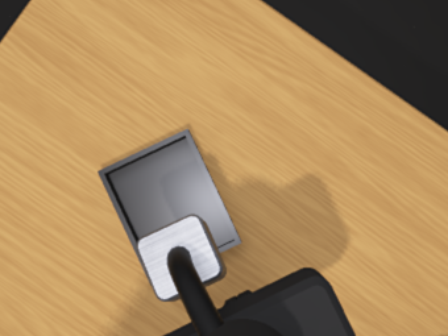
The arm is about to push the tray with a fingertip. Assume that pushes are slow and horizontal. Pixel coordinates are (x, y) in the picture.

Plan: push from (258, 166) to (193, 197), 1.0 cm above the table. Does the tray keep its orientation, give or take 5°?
Yes.
